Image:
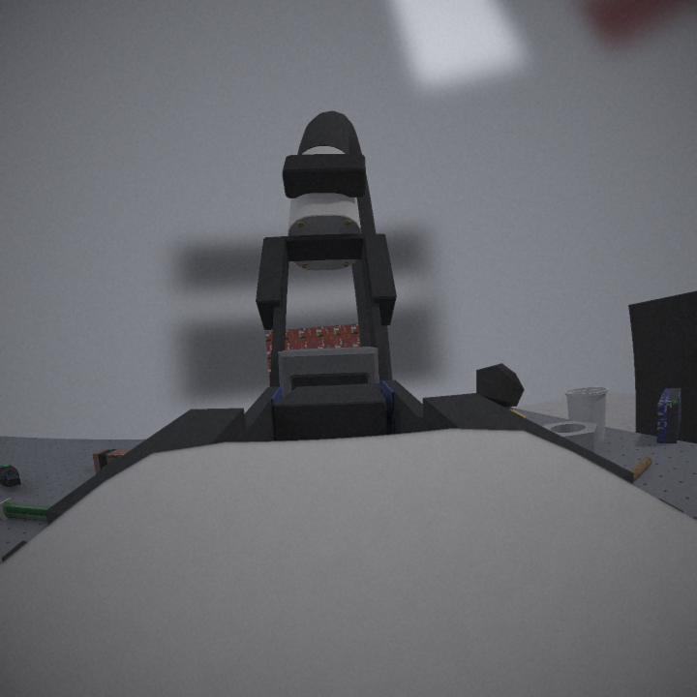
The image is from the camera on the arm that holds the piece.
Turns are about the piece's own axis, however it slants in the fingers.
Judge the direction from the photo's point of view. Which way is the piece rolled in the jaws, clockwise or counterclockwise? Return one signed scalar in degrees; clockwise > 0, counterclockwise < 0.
0

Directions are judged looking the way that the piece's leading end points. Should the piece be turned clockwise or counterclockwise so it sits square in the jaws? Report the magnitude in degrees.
0 degrees
